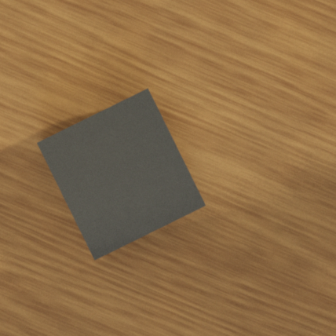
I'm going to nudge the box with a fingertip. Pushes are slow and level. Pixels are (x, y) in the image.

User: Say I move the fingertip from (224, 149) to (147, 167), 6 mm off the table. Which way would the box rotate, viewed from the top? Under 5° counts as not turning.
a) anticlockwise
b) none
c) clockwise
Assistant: b
